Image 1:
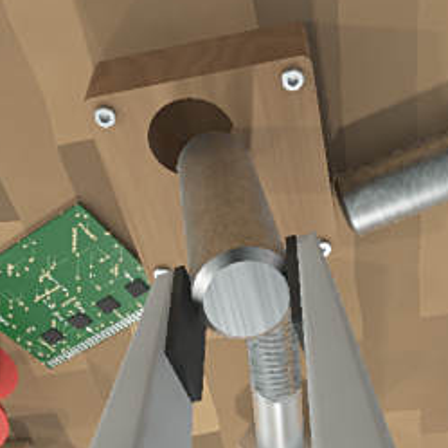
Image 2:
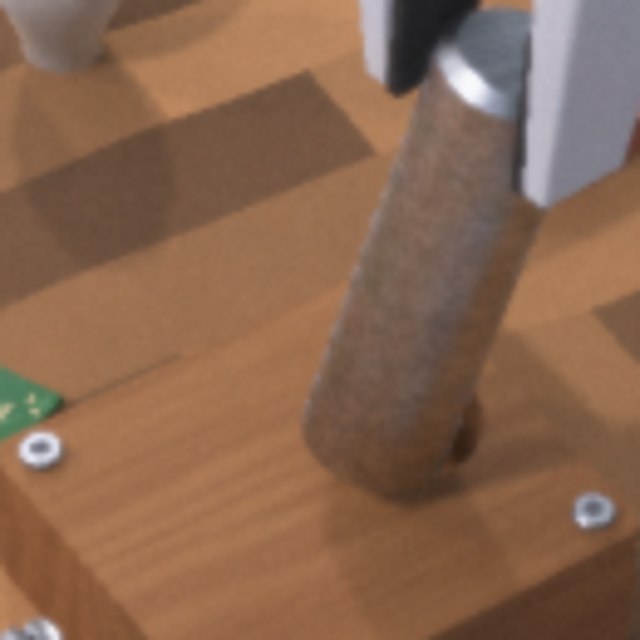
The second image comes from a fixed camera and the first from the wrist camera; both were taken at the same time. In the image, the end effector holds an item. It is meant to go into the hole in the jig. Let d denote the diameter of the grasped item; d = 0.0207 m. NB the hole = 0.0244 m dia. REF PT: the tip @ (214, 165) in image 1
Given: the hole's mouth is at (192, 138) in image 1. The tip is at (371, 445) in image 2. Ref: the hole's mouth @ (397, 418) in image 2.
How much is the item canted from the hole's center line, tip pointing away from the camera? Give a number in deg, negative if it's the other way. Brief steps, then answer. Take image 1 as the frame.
Tip at (214, 165)
50 mm back along its center line: (233, 243)
If it were straight, that would be at (211, 283)
The difference has a component of 37.3 px toward the camera
At about 3.46 px/mm, that's 37.3 / 3.46 = 10.8 mm
Its tail end leans asin(10.8 / 50) = 12° that way, so its tip points away from the camera
Answer: 12
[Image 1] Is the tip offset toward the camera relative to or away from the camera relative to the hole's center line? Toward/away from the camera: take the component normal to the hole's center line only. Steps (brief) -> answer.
Image 1: tip at (214, 165), hole at (192, 138)
Image 2: tip at (371, 445), hole at (397, 418)
Let g be the gap along the axis, d the offset away from image 1's camera, and s the offset to the right in image 1
s ≈ 6.5 mm
In image 1 it looks 6.6 mm out along the axis: 0.5 g + 0.86 d - 0.03 s = 6.6
In image 2 it looks -3.8 mm out along the axis: 0.69 g - 0.25 d - 0.68 s = -3.8
Solving: g = 3.1 mm, d = 6.1 mm
Answer: away
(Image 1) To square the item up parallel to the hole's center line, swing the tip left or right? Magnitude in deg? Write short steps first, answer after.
Tip at (214, 165)
50 mm back along its center line: (233, 243)
If it were straight, that would be at (211, 283)
The difference has a component of 19.0 px right
At about 4.45 px/mm, that's 19.0 / 4.45 = 4.3 mm
Its tail end leans asin(4.3 / 50) = 5° that way, so its tip points left
Answer: 5° right
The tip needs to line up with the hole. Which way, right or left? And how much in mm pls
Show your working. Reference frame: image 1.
Tip at (214, 165), hole at (192, 138)
Gap along the axis ≈ 3.1 mm
Pushed straight in, it lands at (214, 159)
Its miss has a component of 23.4 px right
Scale that way ≈ 3.59 px/mm
Offset = 23.4 / 3.59 = 6.5 mm
Answer: 6.5 mm left
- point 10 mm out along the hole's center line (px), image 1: (190, 158)
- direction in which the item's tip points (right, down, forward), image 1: [-0.12, -0.50, 0.86]
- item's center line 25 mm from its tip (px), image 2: (418, 322)
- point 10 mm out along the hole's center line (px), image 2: (399, 368)
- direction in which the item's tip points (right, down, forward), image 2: [-0.29, 0.63, 0.72]
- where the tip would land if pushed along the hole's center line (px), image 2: (370, 461)
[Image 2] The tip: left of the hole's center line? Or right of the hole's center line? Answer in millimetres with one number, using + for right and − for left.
-3.5
